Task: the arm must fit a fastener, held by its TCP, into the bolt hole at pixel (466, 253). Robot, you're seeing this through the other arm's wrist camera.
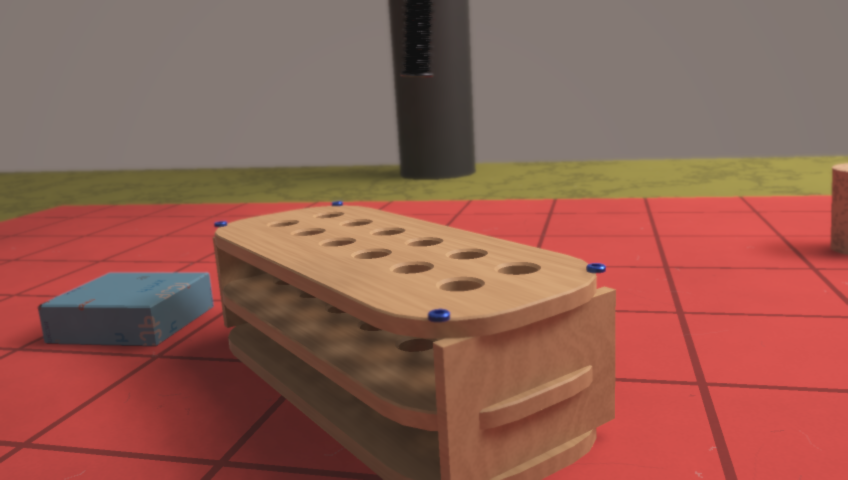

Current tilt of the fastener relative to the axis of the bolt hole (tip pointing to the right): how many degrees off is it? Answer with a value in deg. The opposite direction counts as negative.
-5
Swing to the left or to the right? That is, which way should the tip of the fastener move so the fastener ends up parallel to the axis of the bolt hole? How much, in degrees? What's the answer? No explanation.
right, 5°
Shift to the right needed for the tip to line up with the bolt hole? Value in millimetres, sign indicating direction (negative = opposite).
9.4
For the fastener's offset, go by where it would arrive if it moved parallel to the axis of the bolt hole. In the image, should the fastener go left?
No
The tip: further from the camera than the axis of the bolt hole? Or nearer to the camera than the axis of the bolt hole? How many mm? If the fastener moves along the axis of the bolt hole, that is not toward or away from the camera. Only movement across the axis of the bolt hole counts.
further, 6.0 mm
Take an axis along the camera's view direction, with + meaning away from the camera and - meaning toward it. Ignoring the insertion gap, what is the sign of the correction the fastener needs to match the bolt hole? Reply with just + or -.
-
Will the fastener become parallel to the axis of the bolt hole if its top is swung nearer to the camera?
no
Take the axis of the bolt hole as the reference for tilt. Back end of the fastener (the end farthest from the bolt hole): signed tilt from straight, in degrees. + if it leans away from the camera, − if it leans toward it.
-3°
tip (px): (416,76)
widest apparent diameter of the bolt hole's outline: 37 px
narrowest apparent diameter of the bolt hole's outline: 9 px
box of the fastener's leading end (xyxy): [400, 75, 433, 77]
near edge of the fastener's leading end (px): (416,77)
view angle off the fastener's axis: 87°
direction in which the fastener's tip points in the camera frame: [-0.03, 0.96, 0.28]
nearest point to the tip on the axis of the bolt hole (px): (458,73)
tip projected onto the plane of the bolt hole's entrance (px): (427,249)
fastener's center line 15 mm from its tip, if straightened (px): (412,7)
